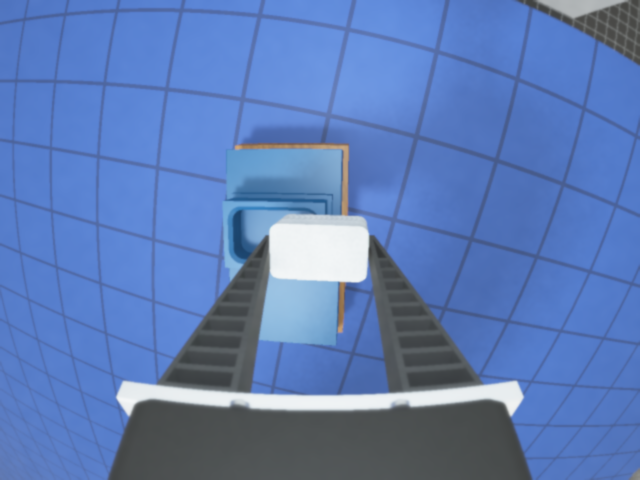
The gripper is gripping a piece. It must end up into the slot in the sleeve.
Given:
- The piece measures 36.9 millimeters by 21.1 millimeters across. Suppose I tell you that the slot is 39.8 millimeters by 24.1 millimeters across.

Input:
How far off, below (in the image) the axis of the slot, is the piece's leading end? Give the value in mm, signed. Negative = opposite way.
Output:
-0.7

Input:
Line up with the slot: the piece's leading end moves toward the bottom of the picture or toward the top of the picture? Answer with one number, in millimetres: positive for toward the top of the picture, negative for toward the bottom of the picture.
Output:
-0.7

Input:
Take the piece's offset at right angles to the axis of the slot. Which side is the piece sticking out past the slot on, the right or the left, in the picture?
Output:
right

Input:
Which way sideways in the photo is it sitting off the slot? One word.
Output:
right
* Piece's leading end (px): (324, 238)
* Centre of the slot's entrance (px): (272, 236)
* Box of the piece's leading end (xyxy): [282, 213, 367, 263]
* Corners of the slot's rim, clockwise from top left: (231, 210), (315, 212), (314, 263), (232, 259)
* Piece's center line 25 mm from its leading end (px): (318, 252)
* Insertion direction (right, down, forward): [0.10, -0.21, 0.97]
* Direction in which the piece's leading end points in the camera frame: [0.10, -0.21, 0.97]
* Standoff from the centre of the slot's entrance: 5.4 mm
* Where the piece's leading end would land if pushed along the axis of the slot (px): (325, 236)
